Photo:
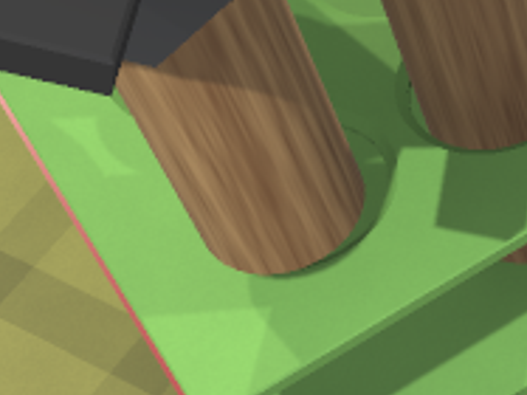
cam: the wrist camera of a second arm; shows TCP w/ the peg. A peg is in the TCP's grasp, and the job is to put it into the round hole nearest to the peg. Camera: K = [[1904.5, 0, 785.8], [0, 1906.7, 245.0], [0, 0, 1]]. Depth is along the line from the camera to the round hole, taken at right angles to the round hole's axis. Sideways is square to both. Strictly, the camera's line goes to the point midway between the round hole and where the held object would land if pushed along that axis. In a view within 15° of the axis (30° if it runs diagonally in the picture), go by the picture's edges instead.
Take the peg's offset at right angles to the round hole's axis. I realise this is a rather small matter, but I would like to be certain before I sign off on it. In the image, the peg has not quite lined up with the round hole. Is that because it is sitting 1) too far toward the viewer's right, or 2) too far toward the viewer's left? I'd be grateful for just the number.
2
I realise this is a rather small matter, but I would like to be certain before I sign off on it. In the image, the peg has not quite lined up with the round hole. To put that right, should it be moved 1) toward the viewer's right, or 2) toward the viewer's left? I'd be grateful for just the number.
1
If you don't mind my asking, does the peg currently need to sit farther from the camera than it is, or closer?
farther
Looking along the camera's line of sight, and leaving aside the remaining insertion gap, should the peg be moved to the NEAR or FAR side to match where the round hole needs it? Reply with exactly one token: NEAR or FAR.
FAR
